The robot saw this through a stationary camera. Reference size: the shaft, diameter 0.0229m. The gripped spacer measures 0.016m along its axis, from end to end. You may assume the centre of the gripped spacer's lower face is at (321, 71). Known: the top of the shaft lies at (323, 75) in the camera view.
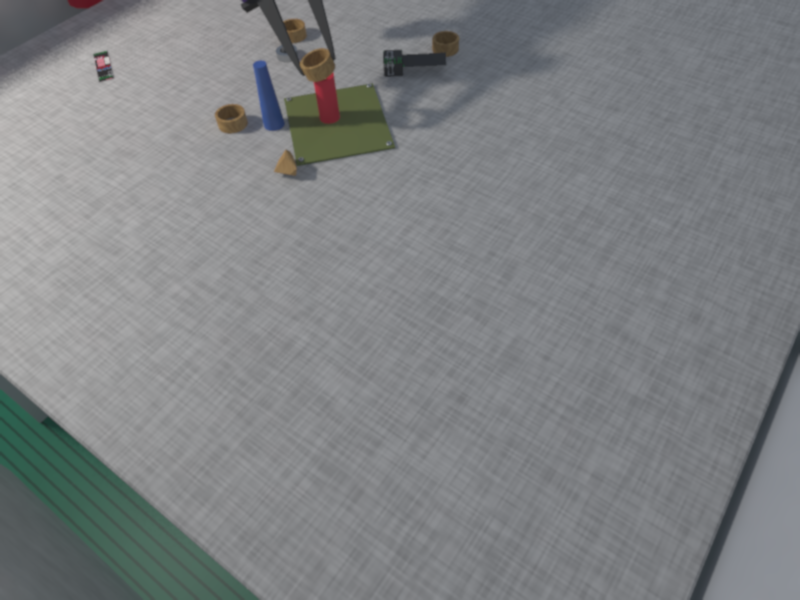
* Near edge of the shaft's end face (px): (324, 81)
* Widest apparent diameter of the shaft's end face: 22 px
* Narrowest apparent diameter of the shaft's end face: 12 px
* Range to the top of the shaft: 69.6 cm
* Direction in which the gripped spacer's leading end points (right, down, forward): [0.31, 0.55, 0.78]
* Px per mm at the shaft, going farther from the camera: 0.5
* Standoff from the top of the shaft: 4.7 mm
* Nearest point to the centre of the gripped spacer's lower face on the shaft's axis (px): (322, 71)
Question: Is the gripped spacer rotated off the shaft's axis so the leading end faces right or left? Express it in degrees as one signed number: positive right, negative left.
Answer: 16.0
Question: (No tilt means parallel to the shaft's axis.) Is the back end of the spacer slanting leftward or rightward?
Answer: It slants leftward.
